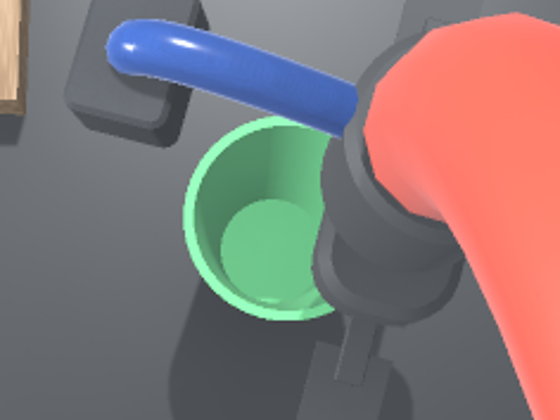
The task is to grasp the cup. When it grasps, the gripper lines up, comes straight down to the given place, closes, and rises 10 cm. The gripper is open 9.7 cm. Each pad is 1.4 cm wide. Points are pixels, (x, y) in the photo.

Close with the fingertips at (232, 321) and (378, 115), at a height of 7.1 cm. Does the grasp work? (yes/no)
yes
